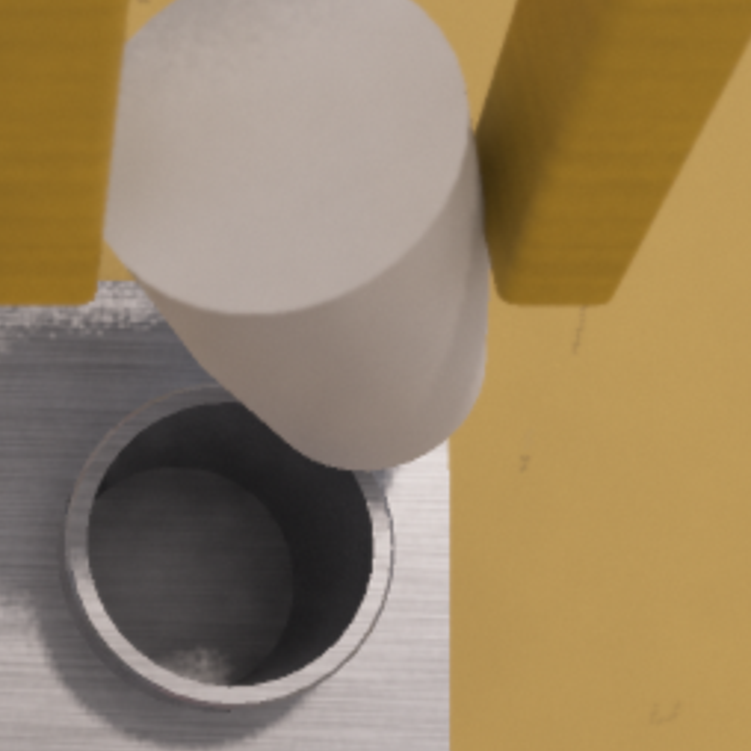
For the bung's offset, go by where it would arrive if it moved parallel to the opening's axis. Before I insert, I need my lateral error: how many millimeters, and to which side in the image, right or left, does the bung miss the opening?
10.6 mm, right
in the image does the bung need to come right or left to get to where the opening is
left
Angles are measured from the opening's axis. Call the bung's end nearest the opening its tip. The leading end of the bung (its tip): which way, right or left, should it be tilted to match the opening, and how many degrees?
Left, 18.4°
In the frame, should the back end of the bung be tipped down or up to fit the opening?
down
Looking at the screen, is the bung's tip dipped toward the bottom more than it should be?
Yes
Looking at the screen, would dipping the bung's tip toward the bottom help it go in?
No
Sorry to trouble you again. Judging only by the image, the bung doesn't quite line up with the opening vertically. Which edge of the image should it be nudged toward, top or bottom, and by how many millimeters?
Bottom, 13.7 mm
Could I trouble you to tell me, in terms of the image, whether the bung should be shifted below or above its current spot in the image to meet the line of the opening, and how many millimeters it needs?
Below, 13.7 mm
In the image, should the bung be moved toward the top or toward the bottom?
Bottom
